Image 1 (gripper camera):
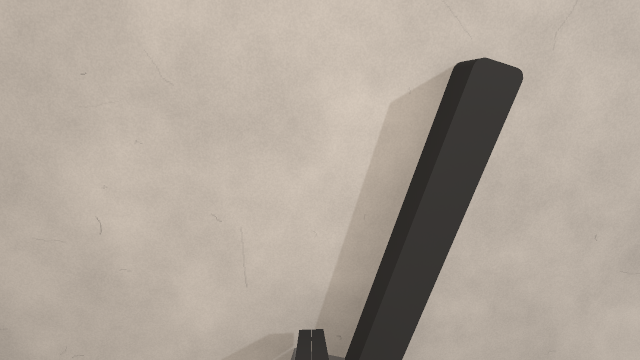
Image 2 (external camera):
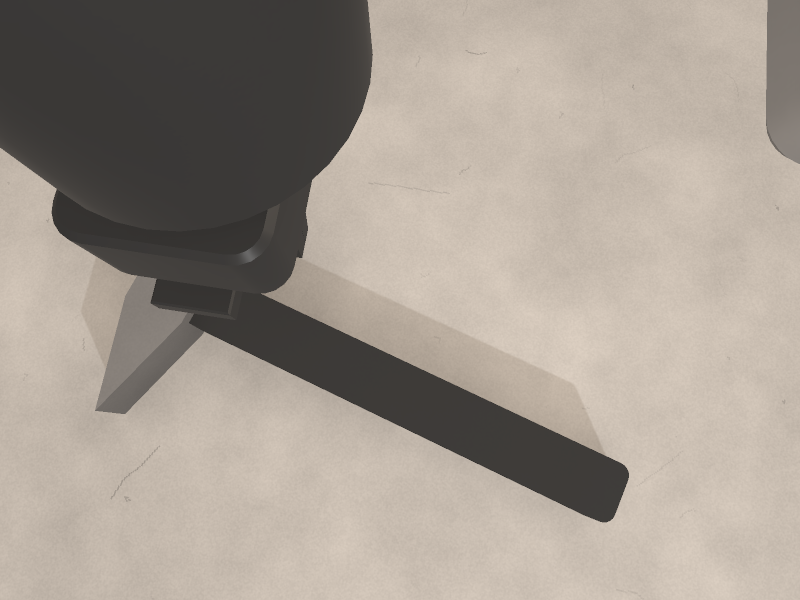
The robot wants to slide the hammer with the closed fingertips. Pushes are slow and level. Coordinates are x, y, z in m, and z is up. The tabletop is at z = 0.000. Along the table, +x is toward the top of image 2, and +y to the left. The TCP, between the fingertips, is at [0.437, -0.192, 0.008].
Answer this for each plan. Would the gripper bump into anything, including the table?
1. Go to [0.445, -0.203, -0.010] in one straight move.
Yes
